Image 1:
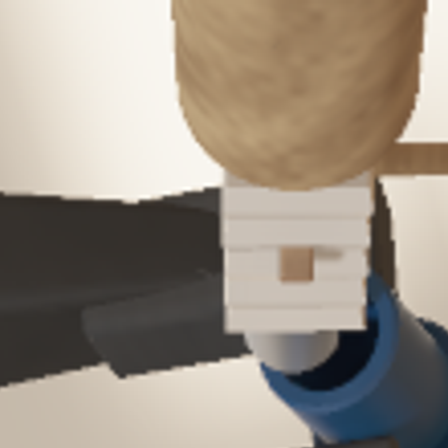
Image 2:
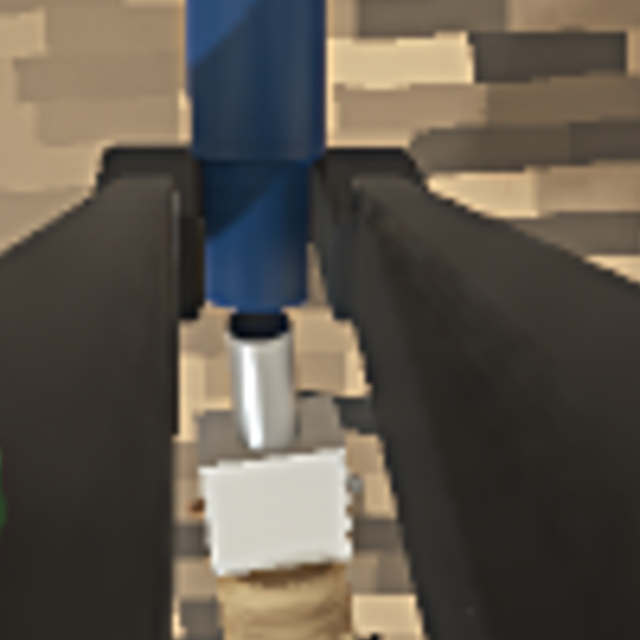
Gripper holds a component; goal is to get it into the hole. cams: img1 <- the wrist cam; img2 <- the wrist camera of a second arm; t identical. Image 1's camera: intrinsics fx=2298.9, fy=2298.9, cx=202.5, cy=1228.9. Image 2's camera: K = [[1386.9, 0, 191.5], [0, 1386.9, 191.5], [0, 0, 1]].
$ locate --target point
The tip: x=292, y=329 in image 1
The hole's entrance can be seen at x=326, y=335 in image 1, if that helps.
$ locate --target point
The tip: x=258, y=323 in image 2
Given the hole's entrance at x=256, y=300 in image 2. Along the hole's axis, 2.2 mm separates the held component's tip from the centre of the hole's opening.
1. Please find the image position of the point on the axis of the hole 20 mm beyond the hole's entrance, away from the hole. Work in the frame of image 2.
x=256, y=477

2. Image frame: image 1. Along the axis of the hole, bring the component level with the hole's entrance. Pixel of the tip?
x=302, y=339

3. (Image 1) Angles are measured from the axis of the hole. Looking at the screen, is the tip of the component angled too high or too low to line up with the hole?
Too low

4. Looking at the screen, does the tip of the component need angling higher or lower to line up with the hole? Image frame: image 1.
Higher

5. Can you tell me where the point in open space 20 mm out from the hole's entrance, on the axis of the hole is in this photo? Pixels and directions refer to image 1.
x=228, y=231

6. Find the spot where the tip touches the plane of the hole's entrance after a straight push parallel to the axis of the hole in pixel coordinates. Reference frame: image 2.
x=258, y=303

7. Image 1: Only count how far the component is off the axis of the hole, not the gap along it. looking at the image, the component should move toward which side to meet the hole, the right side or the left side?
the right side

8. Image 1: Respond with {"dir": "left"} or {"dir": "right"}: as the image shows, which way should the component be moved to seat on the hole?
{"dir": "right"}

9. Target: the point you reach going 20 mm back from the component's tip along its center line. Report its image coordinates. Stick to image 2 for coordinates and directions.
x=271, y=467

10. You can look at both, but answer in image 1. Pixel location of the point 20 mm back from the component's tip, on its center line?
x=295, y=178
